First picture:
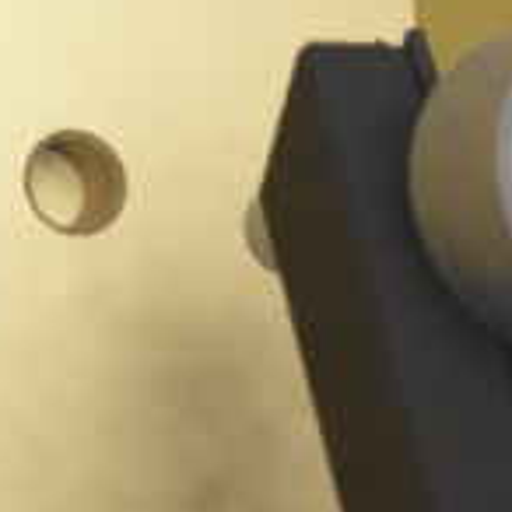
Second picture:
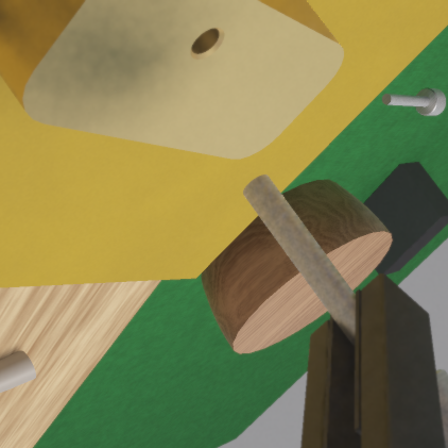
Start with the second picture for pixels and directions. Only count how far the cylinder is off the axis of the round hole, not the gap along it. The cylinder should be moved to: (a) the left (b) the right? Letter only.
b
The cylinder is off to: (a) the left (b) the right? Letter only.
a
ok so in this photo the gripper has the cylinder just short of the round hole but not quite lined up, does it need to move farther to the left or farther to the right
farther to the right
